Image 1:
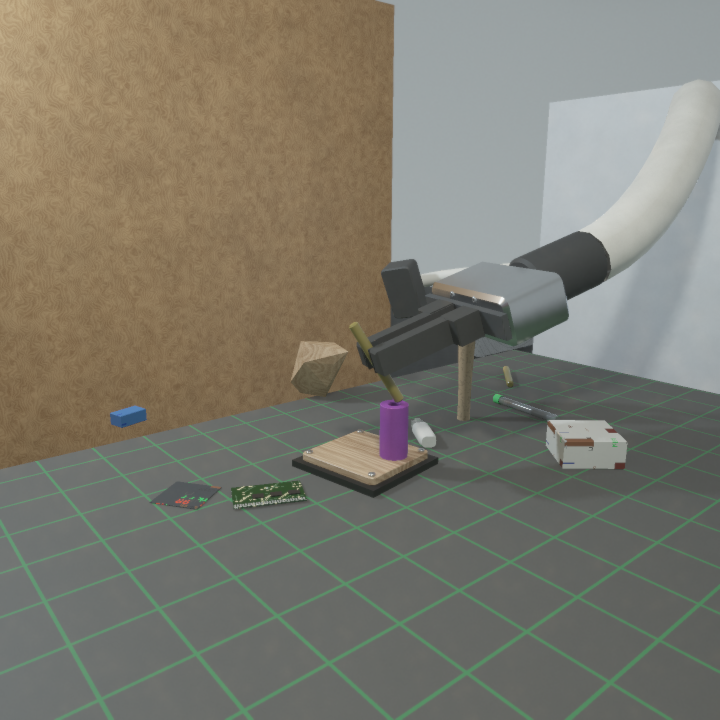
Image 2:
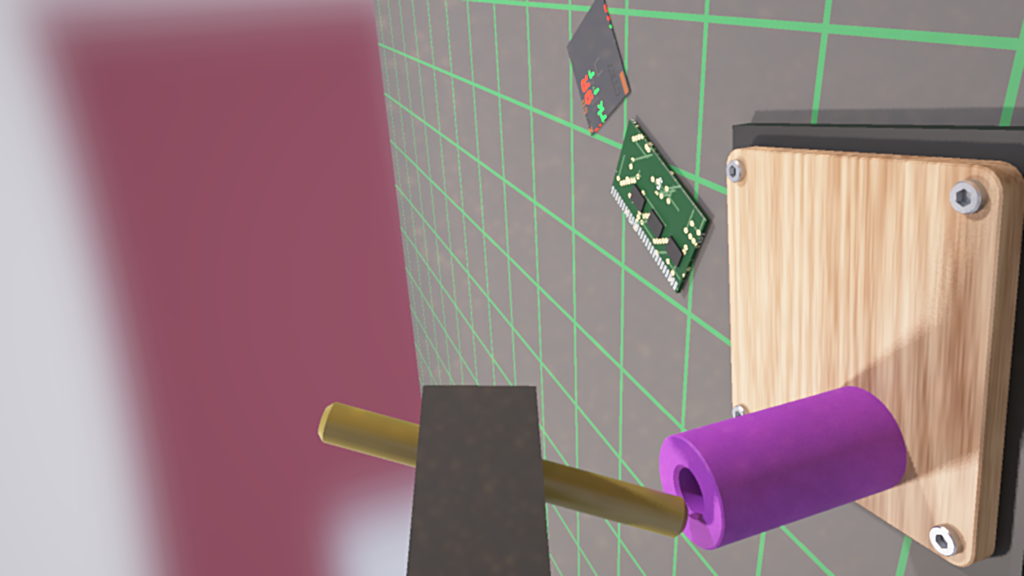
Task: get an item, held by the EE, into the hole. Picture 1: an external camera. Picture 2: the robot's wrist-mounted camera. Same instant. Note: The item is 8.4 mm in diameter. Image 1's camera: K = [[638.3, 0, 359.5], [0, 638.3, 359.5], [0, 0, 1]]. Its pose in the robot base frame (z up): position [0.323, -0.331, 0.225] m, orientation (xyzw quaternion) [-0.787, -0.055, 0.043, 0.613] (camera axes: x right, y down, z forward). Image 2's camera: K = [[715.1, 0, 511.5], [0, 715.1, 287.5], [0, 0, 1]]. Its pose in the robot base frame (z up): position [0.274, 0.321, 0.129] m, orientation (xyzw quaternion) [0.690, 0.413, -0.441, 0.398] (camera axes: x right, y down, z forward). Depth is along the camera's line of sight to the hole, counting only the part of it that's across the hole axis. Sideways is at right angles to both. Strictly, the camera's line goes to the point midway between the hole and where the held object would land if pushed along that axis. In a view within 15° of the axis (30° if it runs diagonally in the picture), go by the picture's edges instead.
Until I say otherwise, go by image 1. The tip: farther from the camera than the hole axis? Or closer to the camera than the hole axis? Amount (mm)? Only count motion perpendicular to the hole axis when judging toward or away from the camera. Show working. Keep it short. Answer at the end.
Image 1: tip at [400, 400], hole at [394, 403]
Image 2: tip at [683, 518], hole at [688, 492]
Let g be the gap along the axis, d the offset away from image 1's camera, and s the offset to the right in image 1
s ≈ 4.7 mm
In image 1 it looks 2.8 mm out along the axis: 0.95 g + 0.31 d = 2.8
In image 2 it looks 2.8 mm out along the axis: 0.9 g - 0.44 d - 0.01 s = 2.8
Solving: g = 3.0 mm, d = -0.3 mm
=> 0.3 mm closer
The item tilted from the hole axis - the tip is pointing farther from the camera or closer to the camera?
farther
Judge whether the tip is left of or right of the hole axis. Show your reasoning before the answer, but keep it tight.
Tip at [400, 400], hole at [394, 403]
Gap along the axis ≈ 3.0 mm
Pushed straight in, it lands at [399, 404]
Its miss has a component of 5.6 px right
Scale that way ≈ 1.2 px/mm
Offset = 5.6 / 1.2 = 4.7 mm
=> right
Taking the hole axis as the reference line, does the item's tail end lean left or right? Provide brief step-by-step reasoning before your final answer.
Tip at [400, 400]
50 mm back along its center line: [369, 351]
If it were straight, that would be at [400, 342]
The difference has a component of 31.2 px left
At about 1.22 px/mm, that's 31.2 / 1.22 = 25.6 mm
Its tail end leans asin(25.6 / 50) = 31° that way, so its tip points right
=> left
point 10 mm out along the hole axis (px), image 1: [394, 392]
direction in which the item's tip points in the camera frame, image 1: [0.51, 0.82, 0.24]
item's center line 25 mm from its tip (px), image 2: [566, 486]
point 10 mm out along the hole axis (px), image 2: [646, 505]
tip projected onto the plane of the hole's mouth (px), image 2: [695, 514]
